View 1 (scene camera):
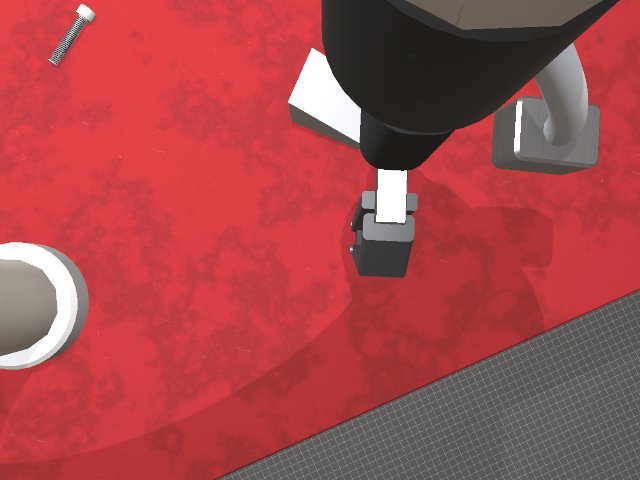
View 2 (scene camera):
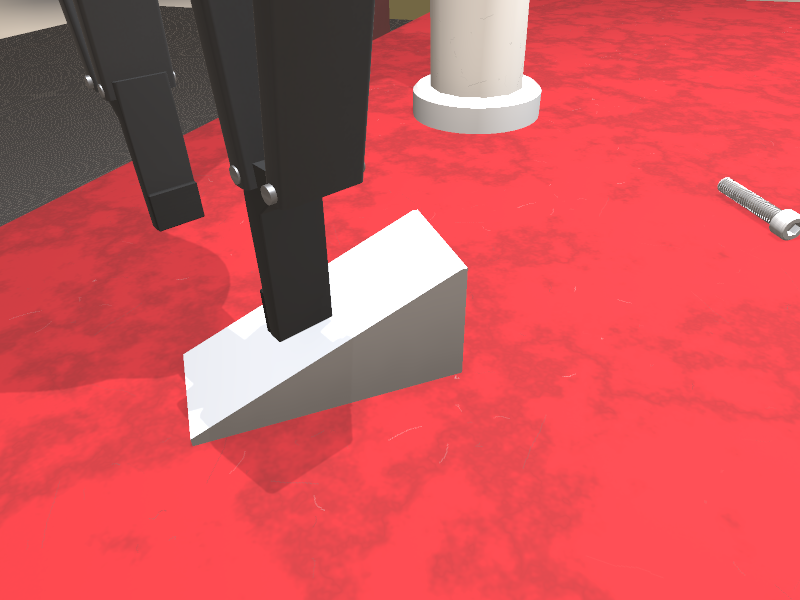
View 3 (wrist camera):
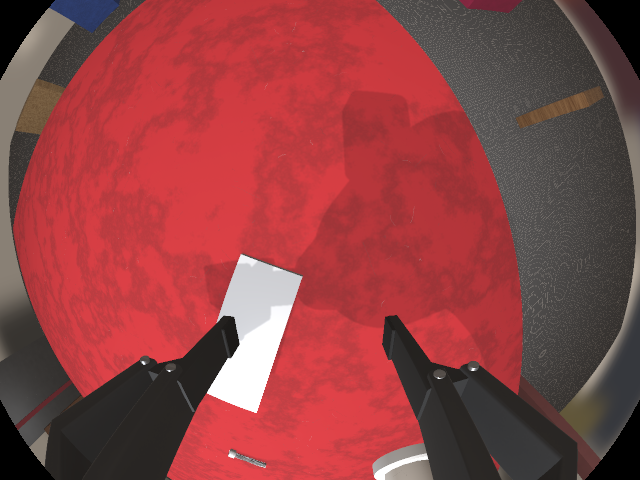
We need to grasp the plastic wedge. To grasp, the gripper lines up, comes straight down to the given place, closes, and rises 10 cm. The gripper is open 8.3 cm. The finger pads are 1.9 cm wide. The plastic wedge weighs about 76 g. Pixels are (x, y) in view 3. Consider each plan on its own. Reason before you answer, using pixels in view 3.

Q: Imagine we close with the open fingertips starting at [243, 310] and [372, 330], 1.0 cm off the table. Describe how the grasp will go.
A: Way in: a finger hits the plastic wedge at [226, 330].
Answer: A finger hits the plastic wedge on the way in.

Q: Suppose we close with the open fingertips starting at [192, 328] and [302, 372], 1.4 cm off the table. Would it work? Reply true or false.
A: Way in: clear.
The fingers overlap it by 2.2 cm from their tips.
Width at the pads: 4.0 cm
Once gripped, the pads press on it head-on.
Weight: about 76 g
Center of mass: [246, 346], 0.6 cm horizontally from the middle of where it's gripped
The pads can hold that.
Answer: true

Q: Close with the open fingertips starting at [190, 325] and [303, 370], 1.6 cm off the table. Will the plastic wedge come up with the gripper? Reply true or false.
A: Way in: clear.
The fingers overlap it by 1.8 cm from their tips.
Width at the pads: 4.0 cm
Once gripped, the pads press on it head-on.
Weight: about 76 g
Center of mass: [246, 346], 0.3 cm horizontally from the middle of where it's gripped
The pads can hold that.
Answer: true

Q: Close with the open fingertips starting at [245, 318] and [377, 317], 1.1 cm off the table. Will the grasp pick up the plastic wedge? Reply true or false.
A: Way in: a finger hits the plastic wedge at [231, 340].
Answer: false

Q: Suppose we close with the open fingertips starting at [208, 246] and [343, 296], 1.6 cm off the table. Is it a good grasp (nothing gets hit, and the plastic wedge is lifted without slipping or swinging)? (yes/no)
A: Way in: clear.
Between the pads: nothing. They close 0.9 cm short of it.
Answer: no
